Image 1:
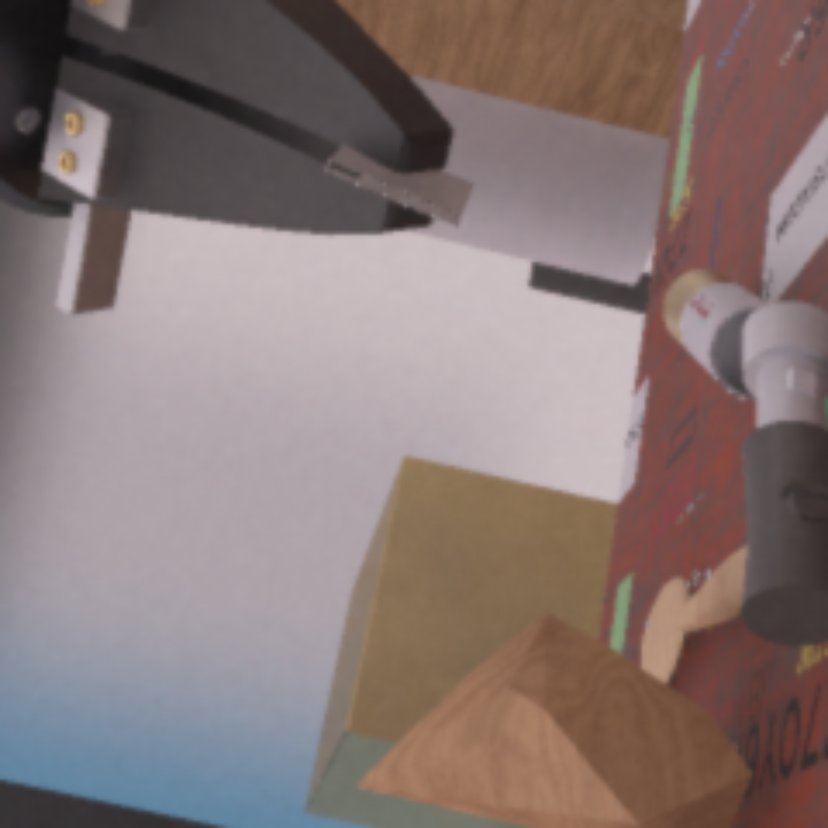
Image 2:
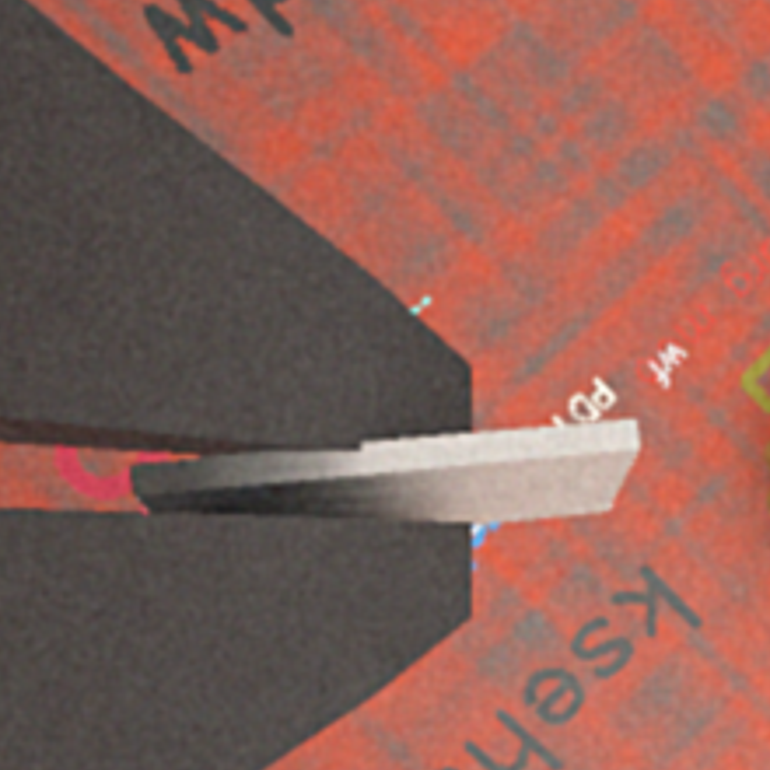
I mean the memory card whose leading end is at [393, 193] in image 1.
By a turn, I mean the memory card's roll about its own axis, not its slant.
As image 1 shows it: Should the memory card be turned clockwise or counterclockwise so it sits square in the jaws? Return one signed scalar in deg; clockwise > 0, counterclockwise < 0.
-9
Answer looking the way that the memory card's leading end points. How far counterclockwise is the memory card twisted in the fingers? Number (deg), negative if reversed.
9
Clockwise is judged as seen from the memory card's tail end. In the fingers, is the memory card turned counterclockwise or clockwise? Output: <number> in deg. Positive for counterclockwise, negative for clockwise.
9
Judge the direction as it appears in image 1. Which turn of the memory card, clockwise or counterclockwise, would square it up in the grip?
counterclockwise
